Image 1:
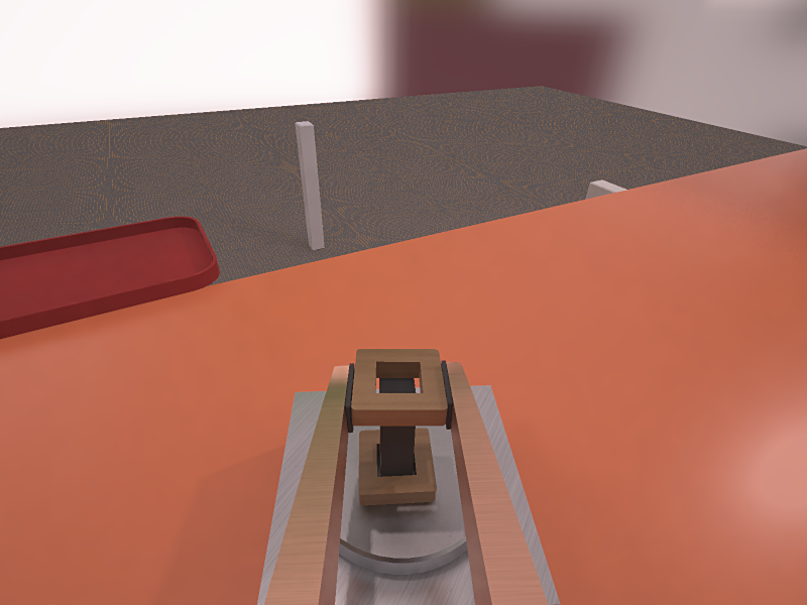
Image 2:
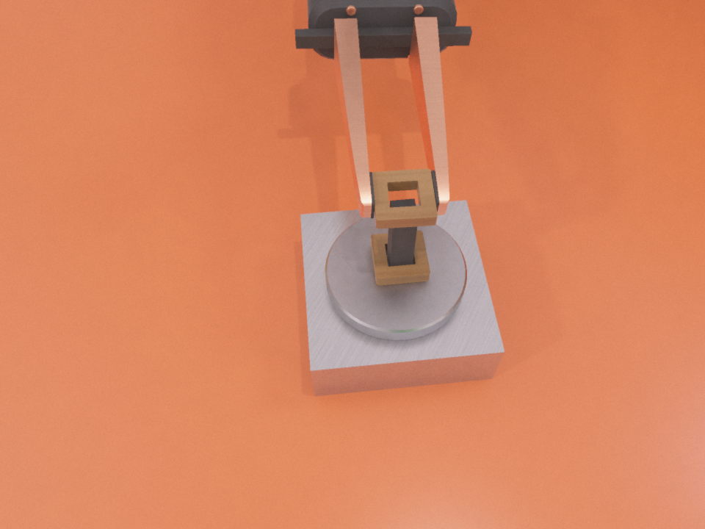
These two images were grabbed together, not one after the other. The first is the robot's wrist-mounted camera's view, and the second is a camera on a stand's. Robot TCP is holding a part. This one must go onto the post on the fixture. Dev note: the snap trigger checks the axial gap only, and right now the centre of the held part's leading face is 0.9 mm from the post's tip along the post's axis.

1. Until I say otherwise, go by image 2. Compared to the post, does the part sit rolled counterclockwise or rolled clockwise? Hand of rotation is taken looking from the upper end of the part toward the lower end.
clockwise
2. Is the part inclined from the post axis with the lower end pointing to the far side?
yes
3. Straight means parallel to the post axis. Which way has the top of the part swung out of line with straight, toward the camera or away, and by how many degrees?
Toward the camera, 3°
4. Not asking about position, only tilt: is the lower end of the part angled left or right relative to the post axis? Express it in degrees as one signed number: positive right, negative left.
0
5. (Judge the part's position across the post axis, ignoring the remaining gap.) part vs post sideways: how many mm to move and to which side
0.6 mm, right
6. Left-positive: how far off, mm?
0.6 mm
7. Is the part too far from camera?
Yes
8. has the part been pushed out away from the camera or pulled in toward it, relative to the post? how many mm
pushed out away from the camera, 2.8 mm
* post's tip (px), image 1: [397, 388]
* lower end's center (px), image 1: [398, 393]
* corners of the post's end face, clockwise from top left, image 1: [379, 376], [413, 375], [417, 401], [380, 402]
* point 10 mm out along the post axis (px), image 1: [398, 364]
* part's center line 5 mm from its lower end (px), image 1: [398, 380]
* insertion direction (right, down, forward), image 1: [-0.02, 0.82, 0.57]
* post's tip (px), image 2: [404, 209]
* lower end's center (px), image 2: [403, 202]
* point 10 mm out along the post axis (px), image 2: [405, 194]
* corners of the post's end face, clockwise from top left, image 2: [390, 200], [414, 198], [418, 218], [393, 220]
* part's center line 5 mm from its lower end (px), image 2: [403, 196]
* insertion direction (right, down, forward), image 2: [0.02, 0.54, 0.84]
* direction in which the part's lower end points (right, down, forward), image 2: [0.02, 0.50, 0.87]
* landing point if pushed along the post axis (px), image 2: [403, 204]
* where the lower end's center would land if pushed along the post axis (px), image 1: [398, 395]
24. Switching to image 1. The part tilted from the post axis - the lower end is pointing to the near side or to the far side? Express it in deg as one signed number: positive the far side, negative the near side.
-3
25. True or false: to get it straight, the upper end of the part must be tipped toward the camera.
True
